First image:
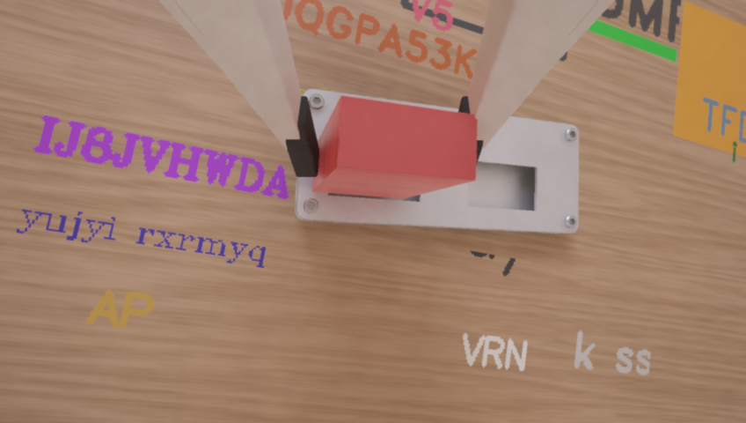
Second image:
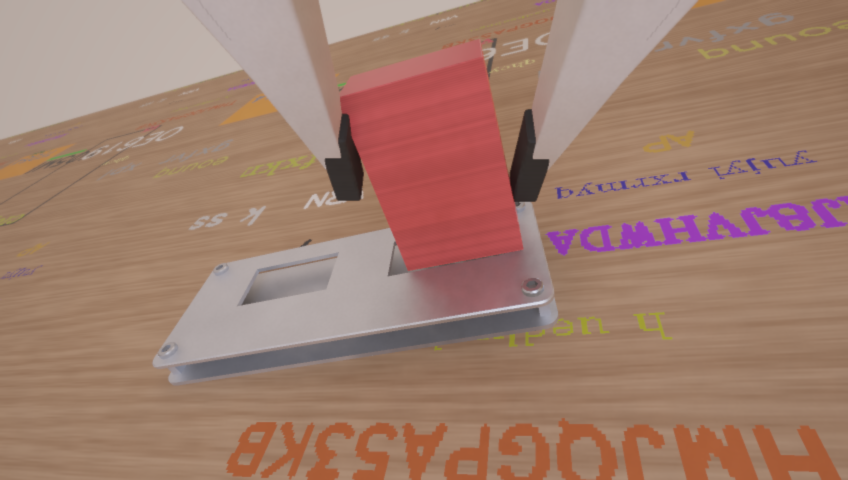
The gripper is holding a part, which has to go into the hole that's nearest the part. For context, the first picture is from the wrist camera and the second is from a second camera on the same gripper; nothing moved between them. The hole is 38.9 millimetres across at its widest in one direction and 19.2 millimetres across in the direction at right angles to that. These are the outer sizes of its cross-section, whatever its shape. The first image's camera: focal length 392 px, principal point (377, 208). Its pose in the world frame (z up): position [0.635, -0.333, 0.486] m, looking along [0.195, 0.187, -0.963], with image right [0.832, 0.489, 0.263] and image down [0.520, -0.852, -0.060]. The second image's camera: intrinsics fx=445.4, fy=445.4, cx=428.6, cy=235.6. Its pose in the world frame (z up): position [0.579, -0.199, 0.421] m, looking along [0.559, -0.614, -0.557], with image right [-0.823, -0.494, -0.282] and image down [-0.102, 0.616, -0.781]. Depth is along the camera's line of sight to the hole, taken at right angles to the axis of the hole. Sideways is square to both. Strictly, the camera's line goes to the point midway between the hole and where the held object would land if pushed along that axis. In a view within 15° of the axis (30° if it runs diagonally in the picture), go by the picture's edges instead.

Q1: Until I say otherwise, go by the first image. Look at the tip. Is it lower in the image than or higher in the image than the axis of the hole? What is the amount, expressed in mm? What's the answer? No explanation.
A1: Higher, 4.1 mm
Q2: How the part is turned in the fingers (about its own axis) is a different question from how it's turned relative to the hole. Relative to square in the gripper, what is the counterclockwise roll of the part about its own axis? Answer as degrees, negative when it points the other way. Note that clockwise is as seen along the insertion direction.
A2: -3
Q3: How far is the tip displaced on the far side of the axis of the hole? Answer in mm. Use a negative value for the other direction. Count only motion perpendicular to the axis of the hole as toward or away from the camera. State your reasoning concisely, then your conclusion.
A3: The first image: tip at (360, 173), hole at (376, 175)
The second image: tip at (464, 243), hole at (444, 247)
Let g be the gap along the axis, d the offset away from the first image's camera, and s the offset downward in the first image
s ≈ -4.1 mm
In the first image it looks -5.3 mm out along the axis: 0.3 g + 0.95 d + 0.04 s = -5.3
In the second image it looks -1.0 mm out along the axis: 0.81 g - 0.22 d + 0.55 s = -1.0
Solving: g = 0.1 mm, d = -5.4 mm
Final answer: -5.4
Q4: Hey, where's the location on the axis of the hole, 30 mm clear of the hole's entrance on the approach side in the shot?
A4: (399, 162)
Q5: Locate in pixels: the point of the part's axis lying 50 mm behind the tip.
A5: (399, 147)
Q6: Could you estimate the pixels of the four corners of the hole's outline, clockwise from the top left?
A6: (330, 147), (421, 156), (420, 201), (327, 195)
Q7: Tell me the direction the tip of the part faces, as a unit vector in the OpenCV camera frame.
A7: [-0.26, 0.06, 0.96]
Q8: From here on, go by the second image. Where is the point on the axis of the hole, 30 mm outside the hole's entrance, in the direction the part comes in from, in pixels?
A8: (418, 170)
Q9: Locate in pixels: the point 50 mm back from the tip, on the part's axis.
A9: (420, 102)
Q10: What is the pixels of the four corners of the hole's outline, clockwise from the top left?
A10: (394, 241), (499, 219), (504, 254), (387, 276)
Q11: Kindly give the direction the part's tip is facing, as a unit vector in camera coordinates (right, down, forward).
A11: [0.28, 0.78, 0.56]
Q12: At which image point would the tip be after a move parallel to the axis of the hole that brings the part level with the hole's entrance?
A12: (464, 244)
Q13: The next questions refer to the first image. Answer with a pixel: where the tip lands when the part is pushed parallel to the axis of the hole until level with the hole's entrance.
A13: (360, 173)
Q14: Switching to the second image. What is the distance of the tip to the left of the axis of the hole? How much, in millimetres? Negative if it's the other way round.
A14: -6.6
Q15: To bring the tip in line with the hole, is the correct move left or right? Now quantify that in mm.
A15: Left, 6.6 mm
